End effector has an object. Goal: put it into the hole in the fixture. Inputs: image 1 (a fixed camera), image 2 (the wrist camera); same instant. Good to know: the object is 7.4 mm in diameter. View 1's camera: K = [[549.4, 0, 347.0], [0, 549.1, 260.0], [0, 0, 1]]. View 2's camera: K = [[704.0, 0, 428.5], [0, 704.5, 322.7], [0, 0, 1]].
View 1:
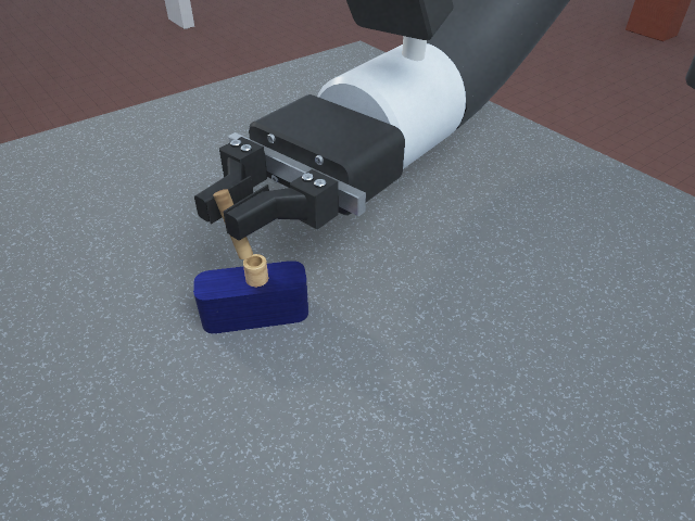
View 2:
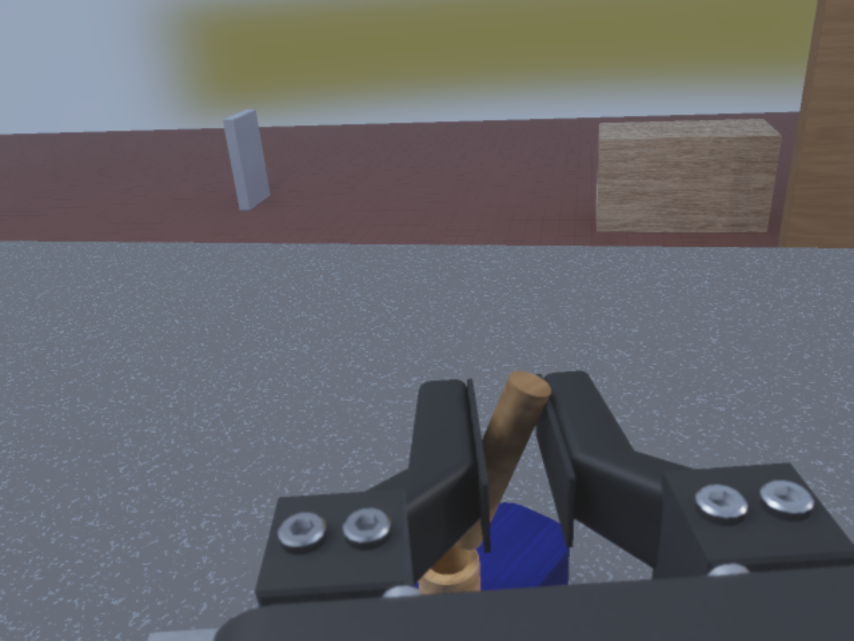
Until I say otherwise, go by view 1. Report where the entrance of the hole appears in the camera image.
(254, 261)

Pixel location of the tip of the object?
(246, 255)

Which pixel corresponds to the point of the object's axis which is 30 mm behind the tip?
(224, 202)

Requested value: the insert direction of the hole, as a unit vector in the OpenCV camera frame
[0.00, 0.74, 0.67]

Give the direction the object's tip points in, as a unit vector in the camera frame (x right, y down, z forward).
[0.27, 0.86, 0.44]

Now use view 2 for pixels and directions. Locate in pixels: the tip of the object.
(462, 534)

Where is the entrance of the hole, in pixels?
(447, 558)

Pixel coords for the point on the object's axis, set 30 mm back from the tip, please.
(519, 407)

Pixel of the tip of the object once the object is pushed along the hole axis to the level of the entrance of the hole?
(463, 549)

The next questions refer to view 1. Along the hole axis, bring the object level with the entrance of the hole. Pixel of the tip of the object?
(247, 260)

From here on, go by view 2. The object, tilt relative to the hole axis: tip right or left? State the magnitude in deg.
left, 21 degrees

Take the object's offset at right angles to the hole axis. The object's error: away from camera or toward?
Away from the camera.

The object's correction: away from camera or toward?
Toward the camera.

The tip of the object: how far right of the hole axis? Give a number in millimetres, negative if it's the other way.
3.1

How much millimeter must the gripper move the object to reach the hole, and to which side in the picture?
3.1 mm to the left
